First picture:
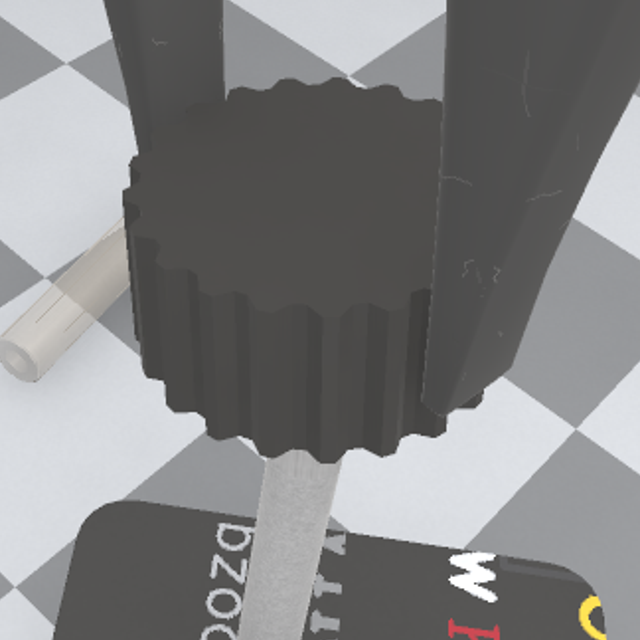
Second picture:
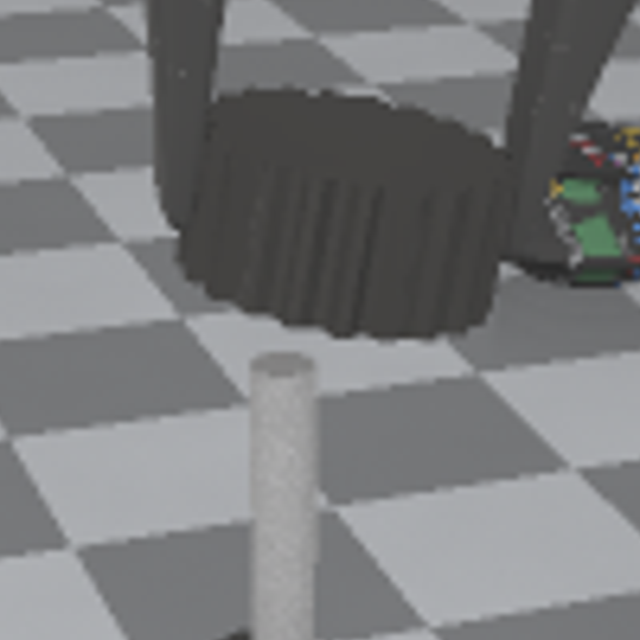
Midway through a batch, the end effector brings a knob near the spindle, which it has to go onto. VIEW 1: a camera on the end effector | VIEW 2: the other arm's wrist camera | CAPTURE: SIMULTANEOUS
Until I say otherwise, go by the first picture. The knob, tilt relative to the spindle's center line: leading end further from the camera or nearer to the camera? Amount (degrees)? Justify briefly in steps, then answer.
Leading end at x=319, y=323
10 mm back along its center line: x=320, y=240
If it were straight, that would be at x=332, y=250
The difference has a component of 8.7 px further from the camera
At about 8.04 px/mm, that's 8.7 / 8.04 = 1.1 mm
Its rear end leans asin(1.1 / 10) = 6° that way, so its leading end points nearer to the camera
Answer: Nearer, 6°
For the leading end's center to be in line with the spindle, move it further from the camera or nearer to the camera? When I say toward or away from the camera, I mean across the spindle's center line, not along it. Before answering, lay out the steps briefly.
The first picture: leading end at x=319, y=323, spindle at x=306, y=447
The second picture: leading end at x=333, y=281, spindle at x=283, y=364
Let g be the gap along the axis, d the offset away from the first picture's camera, and s the offset to the right in the first picture
s ≈ -1.1 mm
In the first picture it looks 11.5 mm out along the axis: 0.58 g + 0.81 d + 0.01 s = 11.5
In the second picture it looks 8.9 mm out along the axis: 0.92 g - 0.25 d - 0.3 s = 8.9
Solving: g = 11.0 mm, d = 6.3 mm
Answer: Nearer
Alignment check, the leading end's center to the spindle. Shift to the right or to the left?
Right
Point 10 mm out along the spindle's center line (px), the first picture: x=319, y=383
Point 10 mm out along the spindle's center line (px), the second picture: x=282, y=279
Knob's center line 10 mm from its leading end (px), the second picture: x=349, y=194
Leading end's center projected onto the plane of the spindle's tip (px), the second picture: x=333, y=375
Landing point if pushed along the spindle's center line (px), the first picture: x=305, y=394
